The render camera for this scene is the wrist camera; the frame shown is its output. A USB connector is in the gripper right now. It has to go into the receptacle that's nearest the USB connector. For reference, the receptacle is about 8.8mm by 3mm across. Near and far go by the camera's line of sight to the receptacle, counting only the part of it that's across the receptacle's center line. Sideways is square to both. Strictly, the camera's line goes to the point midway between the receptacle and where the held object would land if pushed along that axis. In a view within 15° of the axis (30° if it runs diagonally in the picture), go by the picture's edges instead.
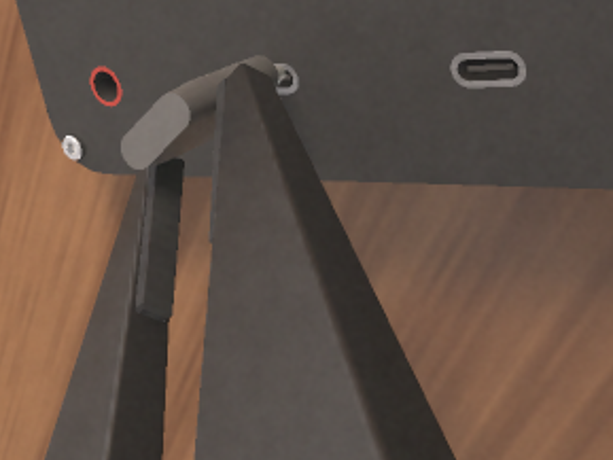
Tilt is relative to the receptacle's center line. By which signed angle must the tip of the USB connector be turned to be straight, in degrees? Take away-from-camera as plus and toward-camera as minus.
-9.4°

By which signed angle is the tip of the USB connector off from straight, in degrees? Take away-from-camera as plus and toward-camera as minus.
+9.4°

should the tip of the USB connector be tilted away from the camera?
no

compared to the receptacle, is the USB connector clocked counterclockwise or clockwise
counterclockwise

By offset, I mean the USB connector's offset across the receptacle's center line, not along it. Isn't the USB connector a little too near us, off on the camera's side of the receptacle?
Yes

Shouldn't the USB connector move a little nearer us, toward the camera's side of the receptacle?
No

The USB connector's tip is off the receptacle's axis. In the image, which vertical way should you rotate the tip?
Up

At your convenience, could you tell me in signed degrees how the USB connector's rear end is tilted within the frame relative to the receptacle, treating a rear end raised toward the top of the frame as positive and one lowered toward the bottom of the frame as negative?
+3.6°

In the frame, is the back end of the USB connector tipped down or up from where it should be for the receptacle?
up
